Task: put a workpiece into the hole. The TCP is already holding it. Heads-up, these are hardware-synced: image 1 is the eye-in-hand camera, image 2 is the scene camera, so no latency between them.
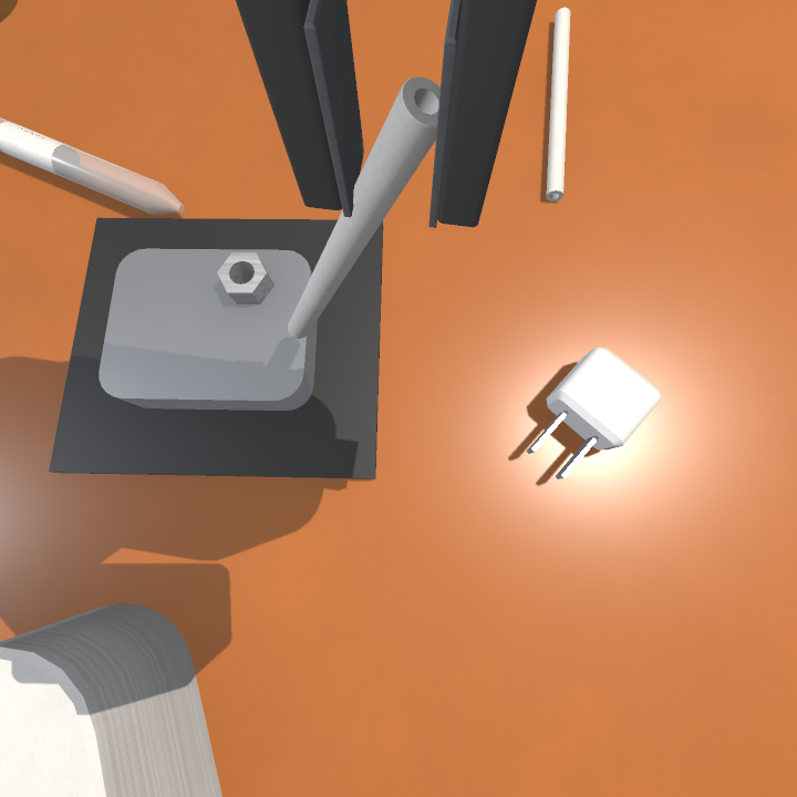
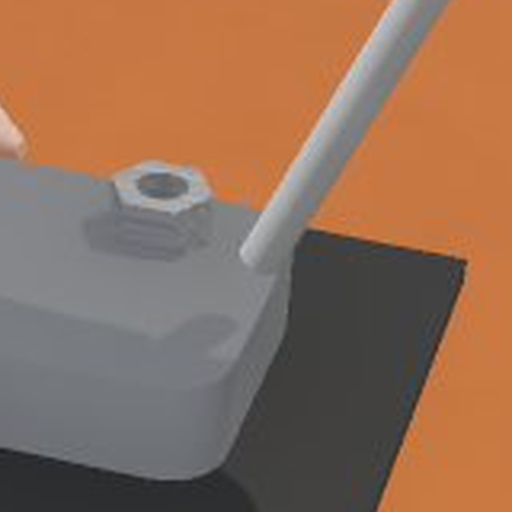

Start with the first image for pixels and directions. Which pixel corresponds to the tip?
(298, 328)
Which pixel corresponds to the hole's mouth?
(241, 272)
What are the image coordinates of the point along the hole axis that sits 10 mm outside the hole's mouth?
(230, 256)
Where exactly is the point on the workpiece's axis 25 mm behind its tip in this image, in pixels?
(314, 300)
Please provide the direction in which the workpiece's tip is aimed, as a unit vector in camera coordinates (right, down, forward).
[-0.37, 0.14, 0.92]
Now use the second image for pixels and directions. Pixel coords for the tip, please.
(260, 259)
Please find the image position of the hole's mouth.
(162, 185)
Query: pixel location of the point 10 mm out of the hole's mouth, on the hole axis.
(165, 129)
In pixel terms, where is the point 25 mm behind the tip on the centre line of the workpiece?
(334, 139)
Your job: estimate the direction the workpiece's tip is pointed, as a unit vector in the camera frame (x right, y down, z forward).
[-0.43, 0.65, 0.62]
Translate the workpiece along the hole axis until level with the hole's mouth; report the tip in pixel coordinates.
(258, 277)
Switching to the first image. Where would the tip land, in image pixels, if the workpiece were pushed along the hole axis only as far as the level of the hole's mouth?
(300, 331)
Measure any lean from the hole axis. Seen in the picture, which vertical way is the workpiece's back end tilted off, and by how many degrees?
Down, 4°
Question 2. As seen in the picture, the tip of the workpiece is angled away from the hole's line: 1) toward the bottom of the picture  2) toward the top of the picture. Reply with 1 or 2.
2
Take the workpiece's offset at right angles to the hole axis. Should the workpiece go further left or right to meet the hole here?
left
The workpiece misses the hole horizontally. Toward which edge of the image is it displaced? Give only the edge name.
right
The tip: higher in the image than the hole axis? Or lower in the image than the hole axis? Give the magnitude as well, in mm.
20.7 mm lower
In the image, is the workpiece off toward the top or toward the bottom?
Bottom
